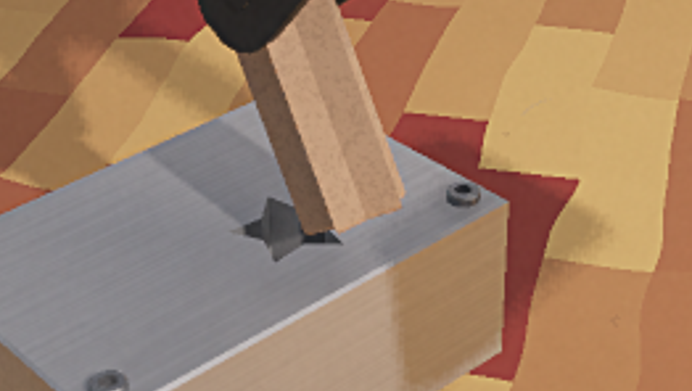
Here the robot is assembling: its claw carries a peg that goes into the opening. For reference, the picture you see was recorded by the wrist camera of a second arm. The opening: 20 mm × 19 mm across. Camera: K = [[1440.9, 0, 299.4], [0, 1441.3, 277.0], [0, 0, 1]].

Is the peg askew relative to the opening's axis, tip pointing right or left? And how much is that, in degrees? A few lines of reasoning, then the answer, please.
Tip at (360, 217)
30 mm back along its center line: (292, 35)
If it were straight, that would be at (355, 45)
The difference has a component of 62.1 px left
At about 6.72 px/mm, that's 62.1 / 6.72 = 9.2 mm
Its rear end leans asin(9.2 / 30) = 18° that way, so its tip points right
Answer: 18 degrees right

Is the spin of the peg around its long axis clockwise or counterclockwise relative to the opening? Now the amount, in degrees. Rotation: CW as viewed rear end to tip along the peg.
6 degrees clockwise

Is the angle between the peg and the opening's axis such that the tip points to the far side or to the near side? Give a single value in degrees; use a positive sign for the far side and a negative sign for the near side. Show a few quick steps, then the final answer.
If it were straight, the peg would be seen about 56° from end-on
It's seen about 80° from end-on
Its rear end leans 80 - 56 = 24° to the far side, so its tip points to the near side
Answer: -24

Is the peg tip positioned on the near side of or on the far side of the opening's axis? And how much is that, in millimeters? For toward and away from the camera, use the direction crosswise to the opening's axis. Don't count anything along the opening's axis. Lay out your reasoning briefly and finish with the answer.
Tip at (360, 217), opening at (290, 227)
Gap along the axis ≈ 10.0 mm
Pushed straight in, it lands at (361, 268)
Its miss has a component of 44.6 px to the near side
Scale that way ≈ 3.5 px/mm
Offset = 44.6 / 3.5 = 12.7 mm
Answer: 12.7 mm to the near side
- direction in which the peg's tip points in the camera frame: [0.35, 0.92, 0.19]
